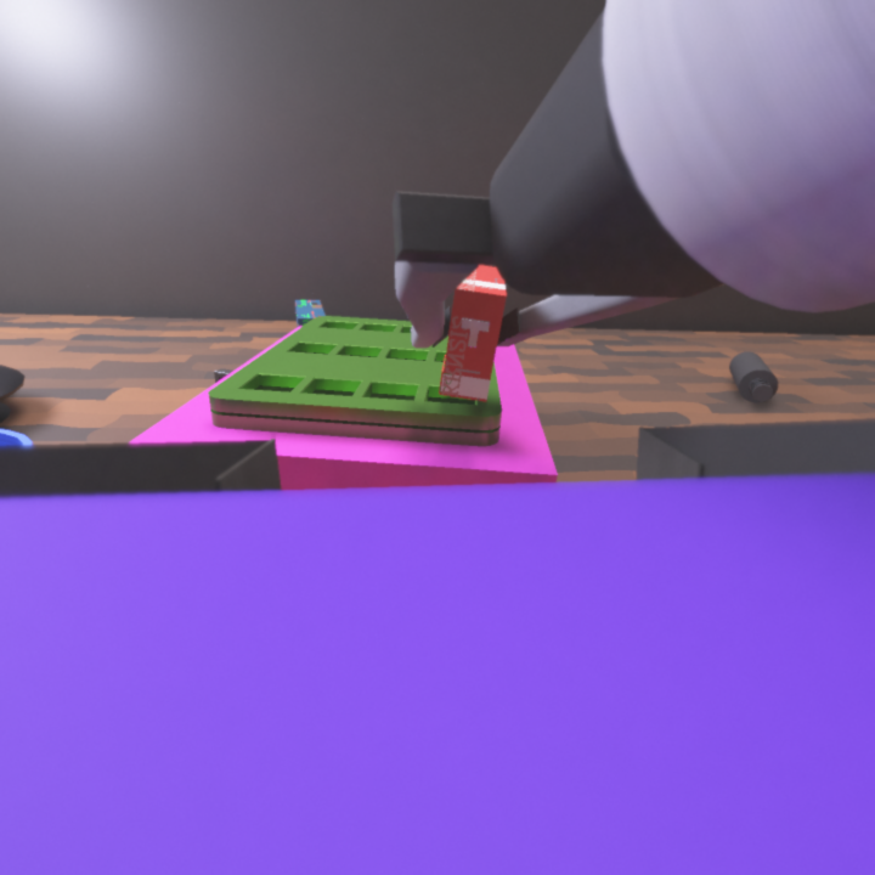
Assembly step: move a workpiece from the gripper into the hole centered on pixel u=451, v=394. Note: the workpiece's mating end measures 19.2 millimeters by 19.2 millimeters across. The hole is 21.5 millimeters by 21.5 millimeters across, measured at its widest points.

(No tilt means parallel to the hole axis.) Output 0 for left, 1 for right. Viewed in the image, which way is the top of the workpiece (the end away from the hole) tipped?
1
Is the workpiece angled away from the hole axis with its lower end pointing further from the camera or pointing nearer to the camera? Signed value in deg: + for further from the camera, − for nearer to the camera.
4
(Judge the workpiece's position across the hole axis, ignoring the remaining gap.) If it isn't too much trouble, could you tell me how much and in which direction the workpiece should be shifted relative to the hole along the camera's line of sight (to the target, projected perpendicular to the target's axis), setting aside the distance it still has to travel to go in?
9 mm away from the camera
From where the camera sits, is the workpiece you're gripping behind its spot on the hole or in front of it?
In front
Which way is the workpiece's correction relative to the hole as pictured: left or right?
Left
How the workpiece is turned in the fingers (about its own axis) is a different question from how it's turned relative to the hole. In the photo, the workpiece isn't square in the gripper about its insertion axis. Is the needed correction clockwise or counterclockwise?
Counterclockwise
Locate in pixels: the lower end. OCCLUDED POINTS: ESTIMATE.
[463, 389]
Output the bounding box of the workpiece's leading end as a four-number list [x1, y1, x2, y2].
[439, 377, 484, 401]
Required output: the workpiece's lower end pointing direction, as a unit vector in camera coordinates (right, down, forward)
[-0.13, 0.87, 0.47]
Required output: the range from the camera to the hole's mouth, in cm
22.2 cm
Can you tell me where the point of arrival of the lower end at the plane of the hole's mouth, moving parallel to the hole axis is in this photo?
[462, 402]
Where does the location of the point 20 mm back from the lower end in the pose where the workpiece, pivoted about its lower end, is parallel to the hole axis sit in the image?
[466, 341]
